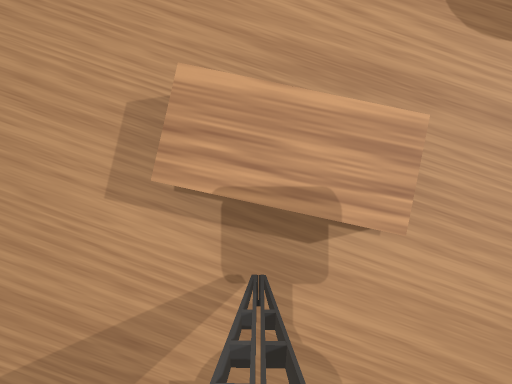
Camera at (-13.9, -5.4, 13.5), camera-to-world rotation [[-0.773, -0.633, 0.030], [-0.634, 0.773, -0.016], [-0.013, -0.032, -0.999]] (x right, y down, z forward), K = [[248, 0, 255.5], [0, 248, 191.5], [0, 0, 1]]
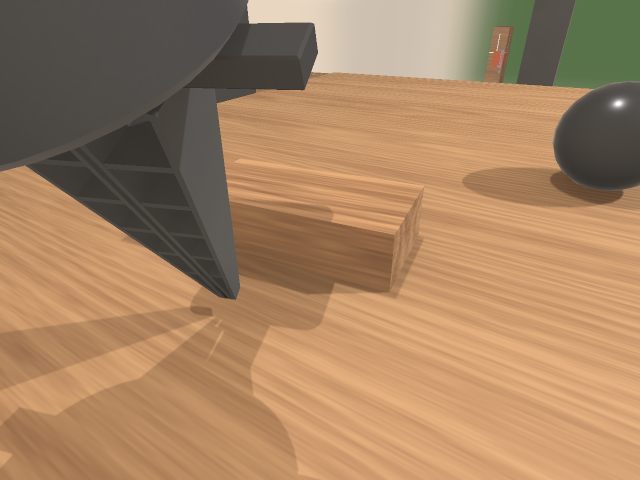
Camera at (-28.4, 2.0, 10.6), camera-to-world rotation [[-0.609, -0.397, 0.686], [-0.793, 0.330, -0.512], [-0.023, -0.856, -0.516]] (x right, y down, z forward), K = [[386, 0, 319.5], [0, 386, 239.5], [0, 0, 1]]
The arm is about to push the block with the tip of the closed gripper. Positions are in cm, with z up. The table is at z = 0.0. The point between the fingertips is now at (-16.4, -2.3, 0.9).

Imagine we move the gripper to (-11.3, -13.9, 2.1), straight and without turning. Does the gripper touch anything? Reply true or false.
true

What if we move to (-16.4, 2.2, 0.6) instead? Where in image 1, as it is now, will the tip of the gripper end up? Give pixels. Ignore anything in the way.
(202, 346)

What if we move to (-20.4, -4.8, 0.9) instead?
(352, 291)
